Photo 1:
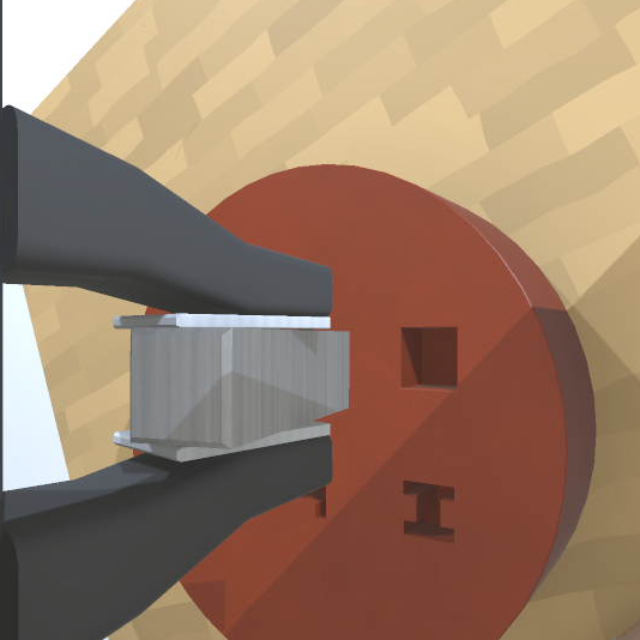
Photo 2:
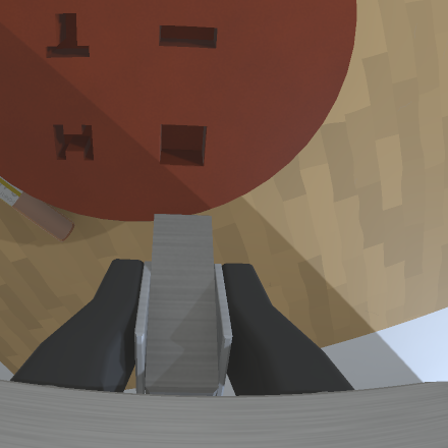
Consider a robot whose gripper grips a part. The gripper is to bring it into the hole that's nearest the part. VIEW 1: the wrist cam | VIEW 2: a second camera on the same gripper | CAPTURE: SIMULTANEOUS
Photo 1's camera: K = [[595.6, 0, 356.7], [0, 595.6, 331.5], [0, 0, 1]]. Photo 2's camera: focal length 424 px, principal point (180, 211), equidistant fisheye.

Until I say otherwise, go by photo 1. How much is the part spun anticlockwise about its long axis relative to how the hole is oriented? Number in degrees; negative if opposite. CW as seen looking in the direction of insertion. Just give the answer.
0.0
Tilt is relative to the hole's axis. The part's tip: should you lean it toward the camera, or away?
toward
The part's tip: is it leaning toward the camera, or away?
away
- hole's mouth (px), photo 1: (427, 358)
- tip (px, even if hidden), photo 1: (315, 368)
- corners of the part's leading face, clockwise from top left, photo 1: (285, 336), (346, 336), (346, 402), (285, 400)
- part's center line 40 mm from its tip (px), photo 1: (195, 384)
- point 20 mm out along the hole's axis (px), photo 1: (391, 362)
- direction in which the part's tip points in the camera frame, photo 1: [0.30, 0.01, 0.95]
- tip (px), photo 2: (181, 230)
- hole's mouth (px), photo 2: (182, 146)
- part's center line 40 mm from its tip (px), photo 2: (180, 381)
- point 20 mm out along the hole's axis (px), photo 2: (182, 174)
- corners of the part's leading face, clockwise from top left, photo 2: (157, 213), (207, 215), (203, 244), (157, 243)
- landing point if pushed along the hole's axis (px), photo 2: (182, 144)
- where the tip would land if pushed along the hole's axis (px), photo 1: (426, 358)
